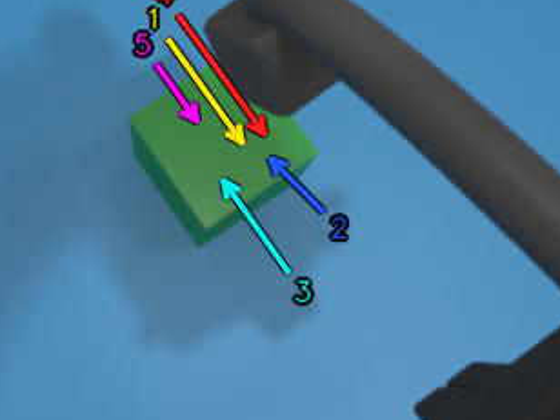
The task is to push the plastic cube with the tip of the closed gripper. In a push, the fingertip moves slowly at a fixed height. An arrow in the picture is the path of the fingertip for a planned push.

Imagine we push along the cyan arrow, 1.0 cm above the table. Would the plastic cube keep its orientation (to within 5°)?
Yes
